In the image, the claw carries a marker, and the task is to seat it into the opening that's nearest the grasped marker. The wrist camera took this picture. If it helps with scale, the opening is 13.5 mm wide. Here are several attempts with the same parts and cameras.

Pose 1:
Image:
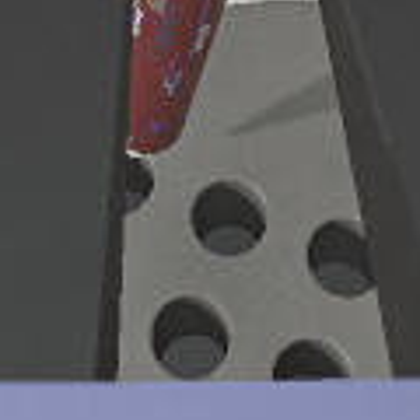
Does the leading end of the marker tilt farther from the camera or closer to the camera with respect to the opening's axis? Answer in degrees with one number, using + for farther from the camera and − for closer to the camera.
4
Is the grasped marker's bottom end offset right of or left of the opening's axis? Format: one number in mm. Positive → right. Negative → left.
4
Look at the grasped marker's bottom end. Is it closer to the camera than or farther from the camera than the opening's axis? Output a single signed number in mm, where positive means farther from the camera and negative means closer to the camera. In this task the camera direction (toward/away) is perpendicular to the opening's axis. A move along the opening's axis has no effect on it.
-1
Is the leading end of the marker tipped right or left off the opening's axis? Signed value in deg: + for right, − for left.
-8
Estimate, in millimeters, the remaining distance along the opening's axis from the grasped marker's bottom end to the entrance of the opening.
11 mm

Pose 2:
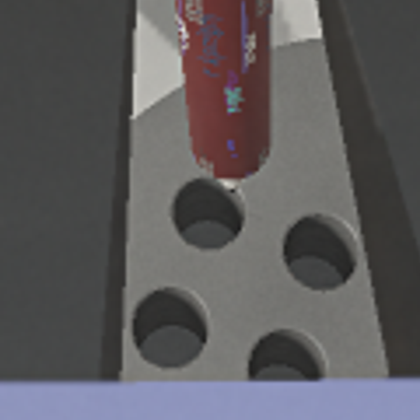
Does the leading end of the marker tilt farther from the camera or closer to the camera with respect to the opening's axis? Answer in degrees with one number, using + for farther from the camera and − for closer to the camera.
-1
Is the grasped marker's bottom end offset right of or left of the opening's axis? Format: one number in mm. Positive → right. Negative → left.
4
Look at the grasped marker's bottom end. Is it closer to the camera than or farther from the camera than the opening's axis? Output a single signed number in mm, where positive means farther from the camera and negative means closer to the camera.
-2
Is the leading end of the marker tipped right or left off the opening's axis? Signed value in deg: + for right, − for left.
2
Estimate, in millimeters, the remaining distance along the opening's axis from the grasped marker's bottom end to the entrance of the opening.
18 mm
